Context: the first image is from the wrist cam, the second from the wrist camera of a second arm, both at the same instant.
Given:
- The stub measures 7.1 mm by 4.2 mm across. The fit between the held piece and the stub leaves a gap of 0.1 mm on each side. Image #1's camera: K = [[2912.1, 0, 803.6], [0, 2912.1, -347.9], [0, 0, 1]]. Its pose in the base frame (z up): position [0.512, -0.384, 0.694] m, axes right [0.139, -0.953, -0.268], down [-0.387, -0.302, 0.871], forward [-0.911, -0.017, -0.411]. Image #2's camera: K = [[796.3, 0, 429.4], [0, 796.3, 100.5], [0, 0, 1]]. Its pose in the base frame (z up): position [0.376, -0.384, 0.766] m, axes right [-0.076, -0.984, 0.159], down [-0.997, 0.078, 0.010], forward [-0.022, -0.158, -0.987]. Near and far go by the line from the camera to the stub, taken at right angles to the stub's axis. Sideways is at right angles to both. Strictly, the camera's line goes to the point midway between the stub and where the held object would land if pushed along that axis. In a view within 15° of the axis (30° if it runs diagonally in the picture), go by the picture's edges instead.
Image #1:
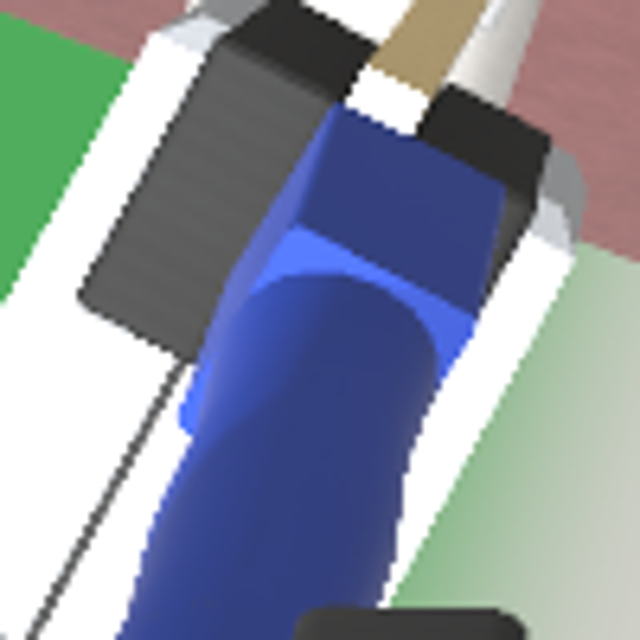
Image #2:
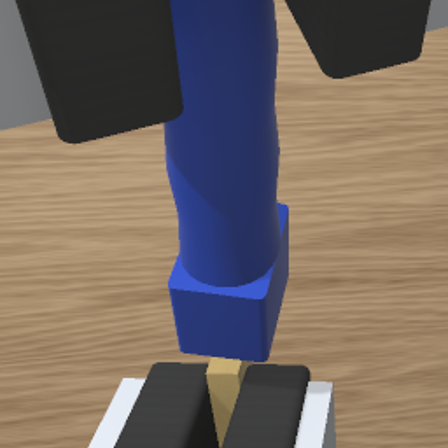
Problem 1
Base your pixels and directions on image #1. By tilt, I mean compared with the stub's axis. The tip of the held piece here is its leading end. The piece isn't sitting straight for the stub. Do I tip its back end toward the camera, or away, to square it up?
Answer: Toward
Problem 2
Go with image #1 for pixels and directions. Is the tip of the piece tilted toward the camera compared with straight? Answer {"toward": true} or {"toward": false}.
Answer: {"toward": true}
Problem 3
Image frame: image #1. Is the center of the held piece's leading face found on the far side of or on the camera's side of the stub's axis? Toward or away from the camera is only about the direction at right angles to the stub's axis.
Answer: Far side
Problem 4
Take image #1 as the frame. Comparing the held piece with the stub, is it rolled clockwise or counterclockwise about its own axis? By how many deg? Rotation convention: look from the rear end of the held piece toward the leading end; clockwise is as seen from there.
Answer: 2° clockwise
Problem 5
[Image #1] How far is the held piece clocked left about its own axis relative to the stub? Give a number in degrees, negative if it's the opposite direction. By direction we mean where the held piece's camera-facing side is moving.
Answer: -2
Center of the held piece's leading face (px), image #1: (367, 235)
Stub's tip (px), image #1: (369, 135)
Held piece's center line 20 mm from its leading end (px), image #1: (303, 443)
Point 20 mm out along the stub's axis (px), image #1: (310, 226)
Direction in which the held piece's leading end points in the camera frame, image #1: [0.01, -0.32, 0.95]
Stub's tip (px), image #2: (228, 353)
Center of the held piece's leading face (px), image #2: (236, 310)
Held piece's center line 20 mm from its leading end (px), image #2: (228, 209)
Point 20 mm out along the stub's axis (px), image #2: (209, 237)
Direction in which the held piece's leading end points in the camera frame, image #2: [-0.12, 0.73, 0.67]
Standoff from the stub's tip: 1.0 cm
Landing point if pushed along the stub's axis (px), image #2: (245, 366)
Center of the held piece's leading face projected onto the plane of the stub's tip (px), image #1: (393, 189)
